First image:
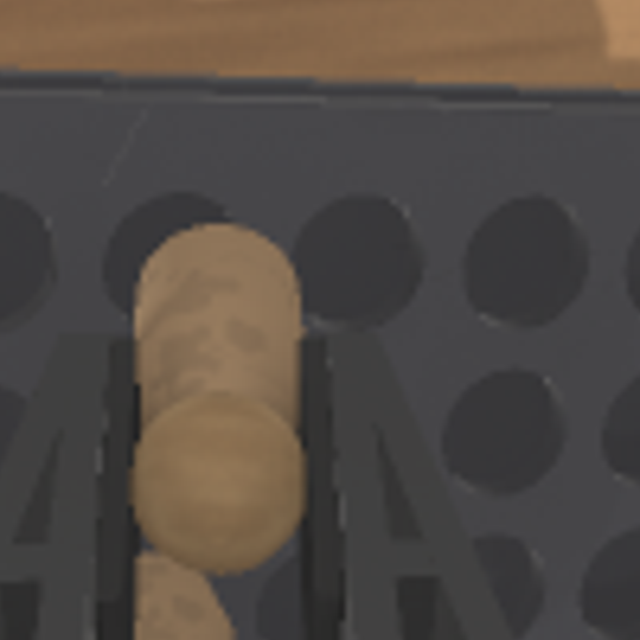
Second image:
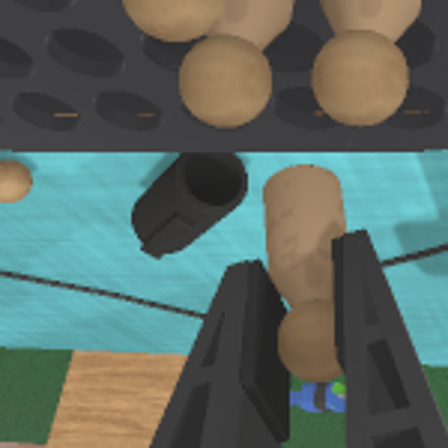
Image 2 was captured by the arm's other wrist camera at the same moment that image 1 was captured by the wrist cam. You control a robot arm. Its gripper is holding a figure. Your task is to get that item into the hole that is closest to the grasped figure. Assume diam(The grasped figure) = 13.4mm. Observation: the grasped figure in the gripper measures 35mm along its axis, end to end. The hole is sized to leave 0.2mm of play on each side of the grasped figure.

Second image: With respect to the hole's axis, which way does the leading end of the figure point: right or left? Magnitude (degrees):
left, 12°
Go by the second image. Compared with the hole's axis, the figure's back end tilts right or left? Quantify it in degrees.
right, 12°
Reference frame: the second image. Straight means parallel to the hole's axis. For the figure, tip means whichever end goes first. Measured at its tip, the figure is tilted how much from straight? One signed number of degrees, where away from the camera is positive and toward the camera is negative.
+12°
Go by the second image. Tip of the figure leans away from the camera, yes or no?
Yes
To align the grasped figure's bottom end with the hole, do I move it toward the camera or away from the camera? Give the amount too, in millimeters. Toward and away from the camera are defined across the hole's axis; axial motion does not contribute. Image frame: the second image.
toward, 2 mm
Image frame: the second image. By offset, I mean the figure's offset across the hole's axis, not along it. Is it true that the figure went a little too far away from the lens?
Yes
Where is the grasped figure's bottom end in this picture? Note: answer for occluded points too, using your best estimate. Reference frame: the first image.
(218, 296)
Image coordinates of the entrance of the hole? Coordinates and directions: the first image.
(176, 264)
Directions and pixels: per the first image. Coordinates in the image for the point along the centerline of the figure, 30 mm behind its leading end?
(218, 491)
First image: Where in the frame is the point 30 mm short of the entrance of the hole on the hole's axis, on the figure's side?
(275, 385)
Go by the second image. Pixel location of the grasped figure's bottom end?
(301, 187)
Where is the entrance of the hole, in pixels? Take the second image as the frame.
(309, 109)
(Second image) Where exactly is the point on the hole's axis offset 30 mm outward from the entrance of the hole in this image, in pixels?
(283, 265)
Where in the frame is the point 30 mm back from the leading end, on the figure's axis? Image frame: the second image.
(318, 348)
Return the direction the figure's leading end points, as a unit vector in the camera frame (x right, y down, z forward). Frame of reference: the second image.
[-0.10, -0.75, 0.65]
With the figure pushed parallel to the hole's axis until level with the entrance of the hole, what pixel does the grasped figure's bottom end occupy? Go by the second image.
(313, 115)
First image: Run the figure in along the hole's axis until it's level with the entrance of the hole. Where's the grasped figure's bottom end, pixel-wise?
(174, 244)
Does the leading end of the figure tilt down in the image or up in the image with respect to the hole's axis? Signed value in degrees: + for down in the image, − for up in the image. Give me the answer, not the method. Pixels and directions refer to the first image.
-6
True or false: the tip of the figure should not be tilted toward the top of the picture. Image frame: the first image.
True
